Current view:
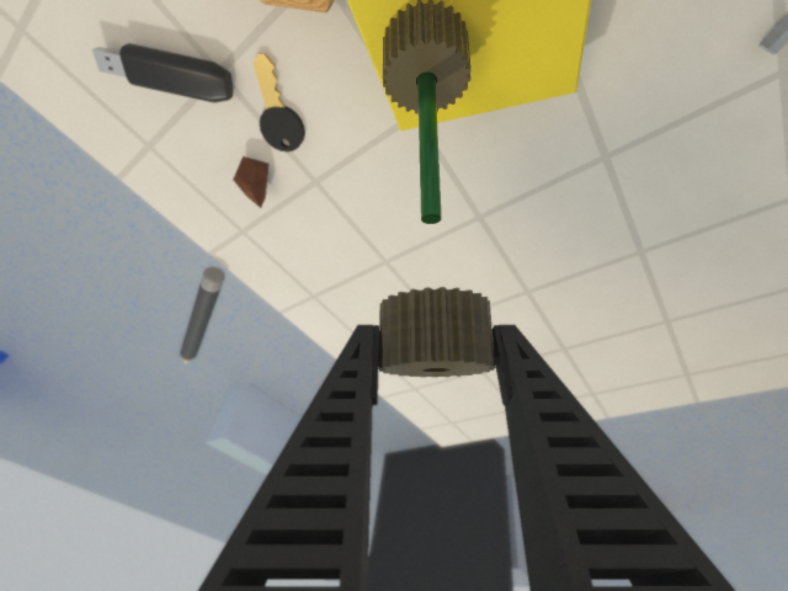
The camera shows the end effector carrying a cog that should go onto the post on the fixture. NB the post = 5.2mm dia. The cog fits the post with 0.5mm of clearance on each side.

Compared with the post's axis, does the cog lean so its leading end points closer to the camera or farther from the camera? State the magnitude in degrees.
0°
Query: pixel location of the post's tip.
(431, 219)
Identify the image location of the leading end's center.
(434, 305)
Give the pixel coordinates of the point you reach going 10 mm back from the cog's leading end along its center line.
(435, 348)
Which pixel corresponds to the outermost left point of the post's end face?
(420, 219)
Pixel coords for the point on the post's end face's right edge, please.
(441, 218)
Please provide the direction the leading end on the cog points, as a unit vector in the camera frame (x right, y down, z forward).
[0.00, -0.95, 0.32]
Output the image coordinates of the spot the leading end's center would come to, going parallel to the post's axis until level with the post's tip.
(431, 219)
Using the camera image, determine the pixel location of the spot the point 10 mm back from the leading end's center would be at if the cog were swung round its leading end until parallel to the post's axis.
(435, 348)
